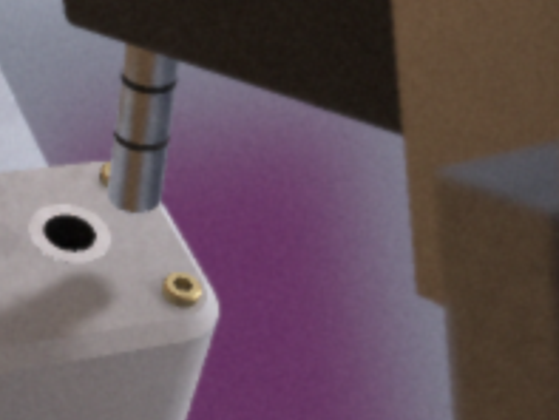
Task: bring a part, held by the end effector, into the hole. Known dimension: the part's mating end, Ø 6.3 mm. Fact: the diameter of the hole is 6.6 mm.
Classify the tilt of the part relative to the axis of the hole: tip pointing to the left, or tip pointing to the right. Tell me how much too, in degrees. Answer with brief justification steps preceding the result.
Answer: Tip at (133, 203)
10 mm back along its center line: (142, 129)
If it were straight, that would be at (152, 135)
The difference has a component of 10.7 px to the left
At about 8.73 px/mm, that's 10.7 / 8.73 = 1.2 mm
Its tail end leans asin(1.2 / 10) = 7° that way, so its tip points to the right
Answer: right, 7°

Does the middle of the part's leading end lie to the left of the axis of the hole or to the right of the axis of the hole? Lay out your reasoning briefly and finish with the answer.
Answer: Tip at (133, 203), hole at (69, 233)
Gap along the axis ≈ 9.4 mm
Pushed straight in, it lands at (116, 264)
Its miss has a component of 53.3 px to the right
Scale that way ≈ 8.3 px/mm
Offset = 53.3 / 8.3 = 6.4 mm
Answer: right

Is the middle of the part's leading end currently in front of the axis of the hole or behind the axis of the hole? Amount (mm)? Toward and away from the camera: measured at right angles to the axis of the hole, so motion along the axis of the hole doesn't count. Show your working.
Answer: Tip at (133, 203), hole at (69, 233)
Gap along the axis ≈ 9.4 mm
Pushed straight in, it lands at (116, 264)
Its miss has a component of 18.5 px toward the viewer
Scale that way ≈ 5.66 px/mm
Offset = 18.5 / 5.66 = 3.3 mm
Answer: in front, 3.3 mm

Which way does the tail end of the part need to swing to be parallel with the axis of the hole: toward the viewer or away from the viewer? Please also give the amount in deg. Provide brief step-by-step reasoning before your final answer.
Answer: If it were straight, the part would be seen about 51° from end-on
It's seen about 56° from end-on
Its tail end leans 56 - 51 = 5° away from the viewer, so its tip points toward the viewer
Answer: toward, 5°

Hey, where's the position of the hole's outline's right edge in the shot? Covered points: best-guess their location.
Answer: (95, 240)

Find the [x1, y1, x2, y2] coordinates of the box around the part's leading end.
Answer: [114, 192, 152, 214]

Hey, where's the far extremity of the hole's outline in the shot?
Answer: (74, 215)

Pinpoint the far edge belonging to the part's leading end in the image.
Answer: (136, 192)

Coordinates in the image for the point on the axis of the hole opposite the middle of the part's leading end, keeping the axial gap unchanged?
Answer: (85, 172)
